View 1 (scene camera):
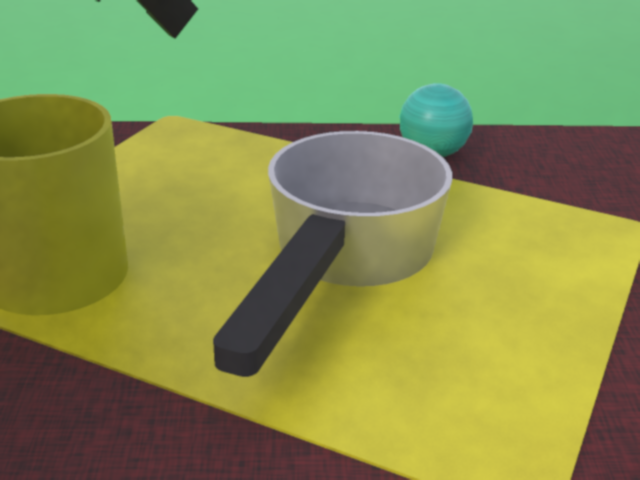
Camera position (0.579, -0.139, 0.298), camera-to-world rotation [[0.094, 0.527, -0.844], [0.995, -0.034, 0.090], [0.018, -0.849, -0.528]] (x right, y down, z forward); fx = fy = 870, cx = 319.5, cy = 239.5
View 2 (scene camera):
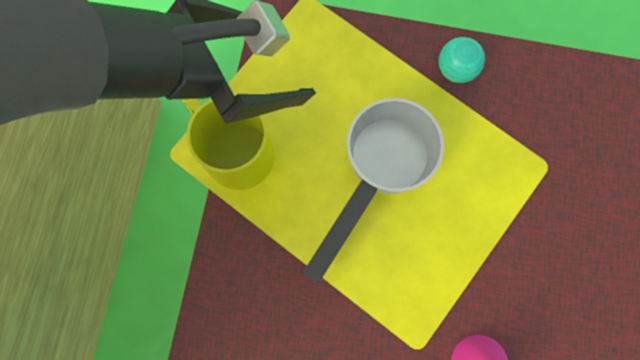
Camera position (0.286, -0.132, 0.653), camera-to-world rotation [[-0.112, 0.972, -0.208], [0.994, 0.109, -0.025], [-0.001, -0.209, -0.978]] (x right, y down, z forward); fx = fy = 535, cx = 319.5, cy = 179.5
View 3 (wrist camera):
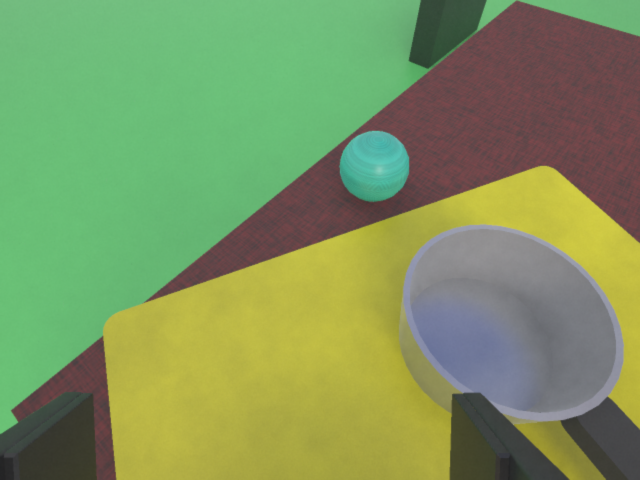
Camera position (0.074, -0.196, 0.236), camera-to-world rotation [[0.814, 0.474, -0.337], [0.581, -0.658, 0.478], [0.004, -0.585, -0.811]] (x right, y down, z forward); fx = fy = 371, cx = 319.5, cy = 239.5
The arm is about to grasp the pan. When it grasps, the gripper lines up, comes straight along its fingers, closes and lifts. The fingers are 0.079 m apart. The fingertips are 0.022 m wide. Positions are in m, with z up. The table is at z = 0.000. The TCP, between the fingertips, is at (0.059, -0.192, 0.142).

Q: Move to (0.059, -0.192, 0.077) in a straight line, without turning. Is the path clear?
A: Yes.
